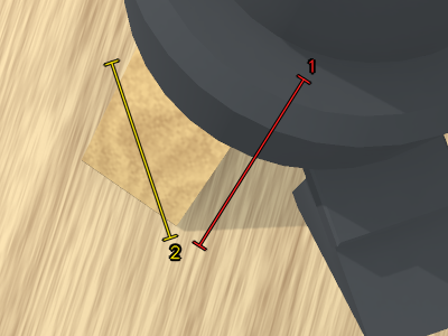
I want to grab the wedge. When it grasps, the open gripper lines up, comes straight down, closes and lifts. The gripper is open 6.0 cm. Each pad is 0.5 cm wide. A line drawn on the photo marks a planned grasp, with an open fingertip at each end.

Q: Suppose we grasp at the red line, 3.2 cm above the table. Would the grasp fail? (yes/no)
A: yes
